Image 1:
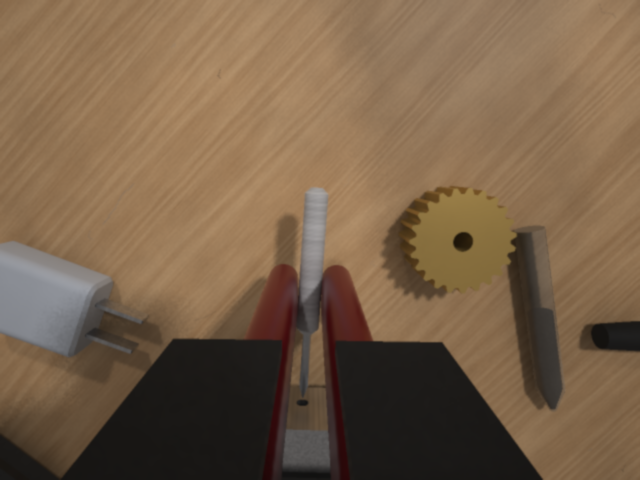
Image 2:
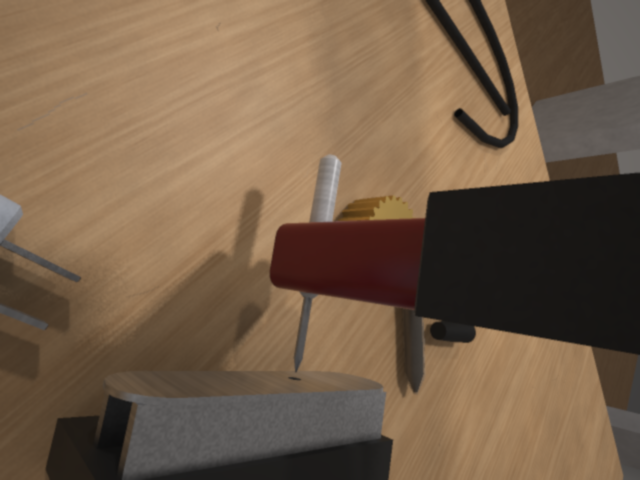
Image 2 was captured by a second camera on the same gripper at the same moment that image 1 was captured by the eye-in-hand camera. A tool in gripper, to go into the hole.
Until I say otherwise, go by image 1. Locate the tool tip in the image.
[302, 397]
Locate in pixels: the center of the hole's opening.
[302, 402]
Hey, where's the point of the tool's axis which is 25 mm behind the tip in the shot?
[307, 327]
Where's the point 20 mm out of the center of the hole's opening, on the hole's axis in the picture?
[304, 347]
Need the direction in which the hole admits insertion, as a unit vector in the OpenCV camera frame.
[-0.05, 0.99, 0.17]
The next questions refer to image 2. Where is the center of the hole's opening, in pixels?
[294, 378]
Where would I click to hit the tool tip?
[295, 372]
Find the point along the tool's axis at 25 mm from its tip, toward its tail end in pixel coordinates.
[309, 292]
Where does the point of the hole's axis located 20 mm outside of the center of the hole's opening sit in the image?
[305, 313]
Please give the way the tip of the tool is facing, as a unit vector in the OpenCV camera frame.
[-0.16, 0.97, -0.18]
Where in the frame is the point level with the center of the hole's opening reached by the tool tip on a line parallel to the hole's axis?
[294, 378]
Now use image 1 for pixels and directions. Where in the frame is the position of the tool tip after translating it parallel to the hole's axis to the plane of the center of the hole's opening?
[302, 402]
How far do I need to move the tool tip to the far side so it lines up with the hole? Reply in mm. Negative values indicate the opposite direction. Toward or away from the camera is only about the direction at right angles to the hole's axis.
0.0
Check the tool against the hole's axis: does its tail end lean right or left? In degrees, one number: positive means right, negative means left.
1
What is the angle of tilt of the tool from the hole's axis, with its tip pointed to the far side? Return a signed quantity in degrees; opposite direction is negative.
-1
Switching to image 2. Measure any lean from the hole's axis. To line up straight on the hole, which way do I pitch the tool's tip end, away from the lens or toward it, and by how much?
Away from the lens, 2°
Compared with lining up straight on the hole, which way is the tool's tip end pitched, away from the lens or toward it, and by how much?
Toward the lens, 2°
